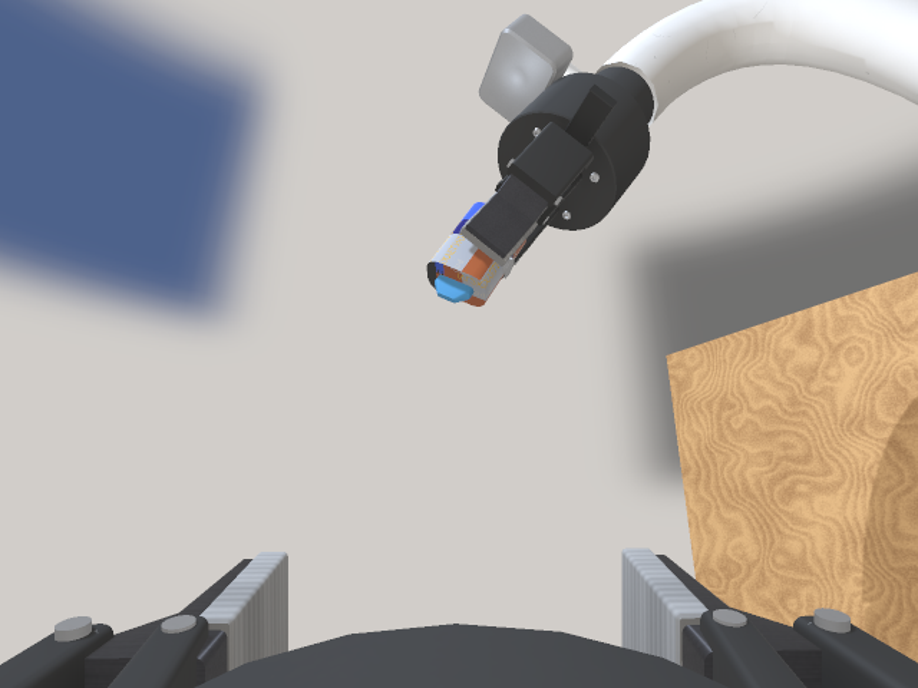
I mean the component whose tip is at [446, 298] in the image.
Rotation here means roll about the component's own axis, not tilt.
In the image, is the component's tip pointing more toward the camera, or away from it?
toward
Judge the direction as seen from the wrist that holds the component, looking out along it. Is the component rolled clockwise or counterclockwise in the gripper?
clockwise
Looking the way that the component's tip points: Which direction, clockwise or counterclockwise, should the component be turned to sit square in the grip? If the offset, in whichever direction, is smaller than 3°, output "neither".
counterclockwise
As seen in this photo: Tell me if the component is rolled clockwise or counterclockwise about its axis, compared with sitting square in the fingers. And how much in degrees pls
20° counterclockwise
